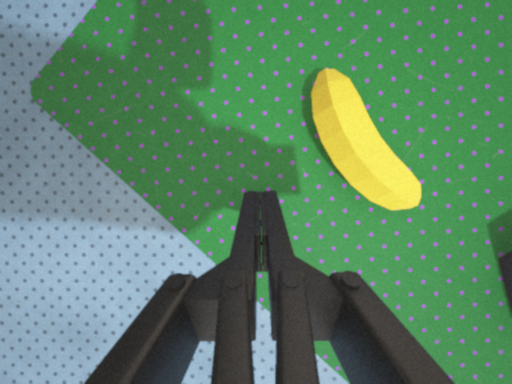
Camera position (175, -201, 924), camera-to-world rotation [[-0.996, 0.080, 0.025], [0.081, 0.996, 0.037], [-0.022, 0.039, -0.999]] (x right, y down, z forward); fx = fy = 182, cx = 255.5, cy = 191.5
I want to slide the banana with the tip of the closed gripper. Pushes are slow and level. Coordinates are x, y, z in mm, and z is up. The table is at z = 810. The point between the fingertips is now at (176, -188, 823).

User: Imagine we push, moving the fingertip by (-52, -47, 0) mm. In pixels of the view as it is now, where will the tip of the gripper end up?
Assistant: (350, 113)

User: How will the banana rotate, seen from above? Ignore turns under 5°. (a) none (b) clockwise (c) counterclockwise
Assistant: b

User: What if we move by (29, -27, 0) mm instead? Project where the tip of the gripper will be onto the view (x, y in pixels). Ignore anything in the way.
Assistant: (204, 163)

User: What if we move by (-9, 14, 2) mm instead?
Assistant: (279, 232)

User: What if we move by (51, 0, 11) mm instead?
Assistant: (159, 218)
